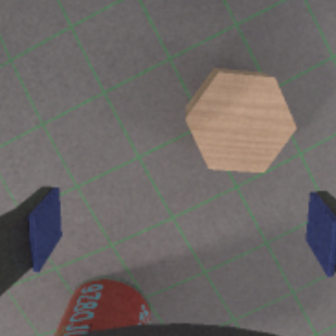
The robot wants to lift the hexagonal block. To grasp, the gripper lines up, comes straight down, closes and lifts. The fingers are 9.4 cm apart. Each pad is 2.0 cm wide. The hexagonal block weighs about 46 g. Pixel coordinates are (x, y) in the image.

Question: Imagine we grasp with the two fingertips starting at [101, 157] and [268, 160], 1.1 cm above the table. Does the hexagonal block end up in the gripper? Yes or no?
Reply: No
